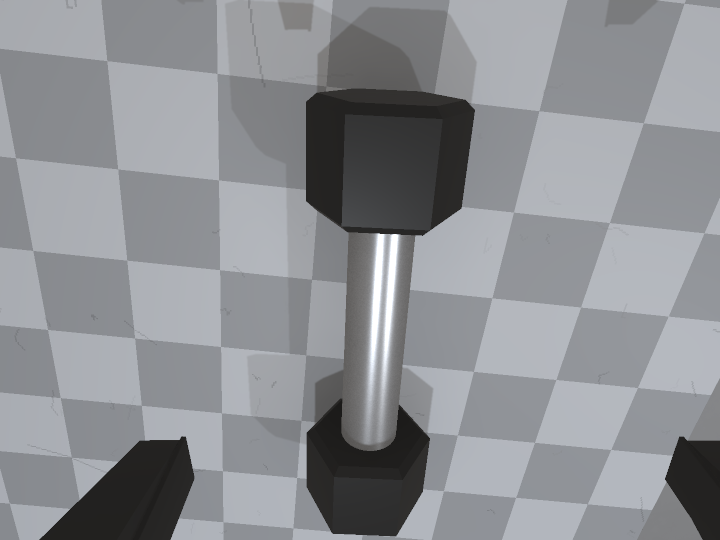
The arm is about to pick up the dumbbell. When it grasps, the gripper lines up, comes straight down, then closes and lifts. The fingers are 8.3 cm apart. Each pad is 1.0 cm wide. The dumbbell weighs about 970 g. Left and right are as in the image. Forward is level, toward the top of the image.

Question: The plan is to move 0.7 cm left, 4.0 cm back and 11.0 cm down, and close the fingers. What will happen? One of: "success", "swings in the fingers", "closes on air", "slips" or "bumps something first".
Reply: success
